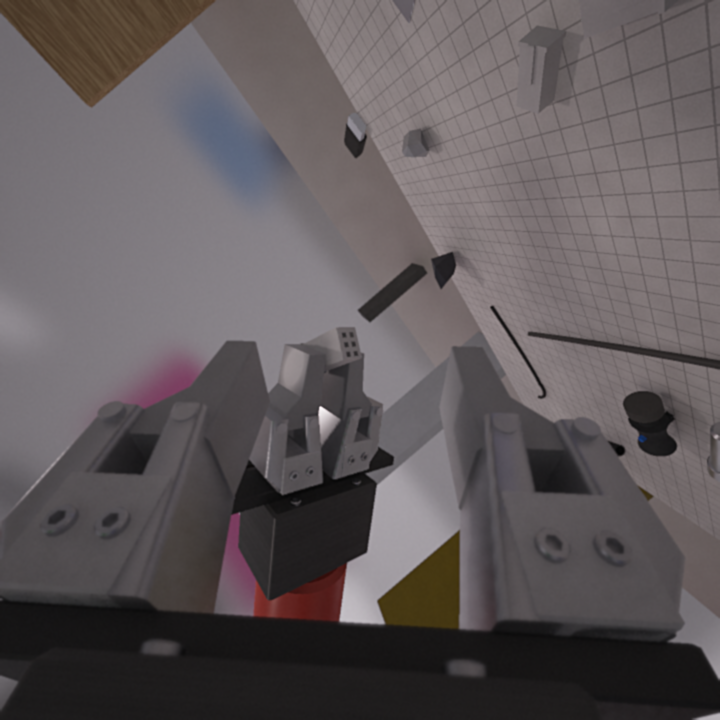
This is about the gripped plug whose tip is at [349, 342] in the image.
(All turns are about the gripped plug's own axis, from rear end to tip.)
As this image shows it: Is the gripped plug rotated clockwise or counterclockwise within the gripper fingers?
Counterclockwise
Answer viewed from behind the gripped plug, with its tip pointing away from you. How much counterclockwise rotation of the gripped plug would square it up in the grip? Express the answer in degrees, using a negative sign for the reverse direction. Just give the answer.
4
